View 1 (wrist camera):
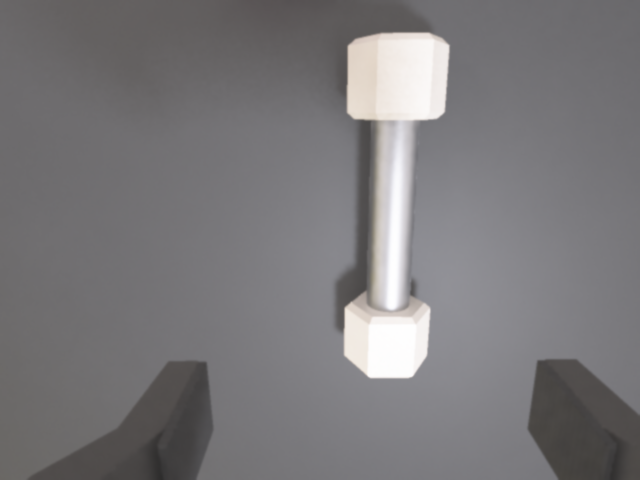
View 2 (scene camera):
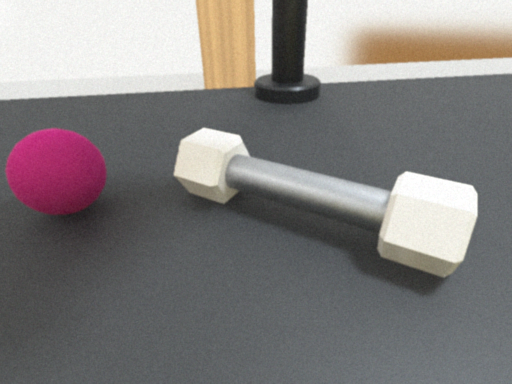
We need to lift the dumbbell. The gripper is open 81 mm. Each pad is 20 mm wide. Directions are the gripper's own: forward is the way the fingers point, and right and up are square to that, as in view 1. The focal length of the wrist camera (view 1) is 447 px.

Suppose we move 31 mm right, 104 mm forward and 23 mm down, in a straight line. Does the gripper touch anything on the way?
No.

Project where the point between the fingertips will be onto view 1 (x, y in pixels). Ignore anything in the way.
[413, 302]

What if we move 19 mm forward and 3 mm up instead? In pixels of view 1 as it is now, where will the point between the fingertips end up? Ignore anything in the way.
[364, 345]

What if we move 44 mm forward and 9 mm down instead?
[358, 339]
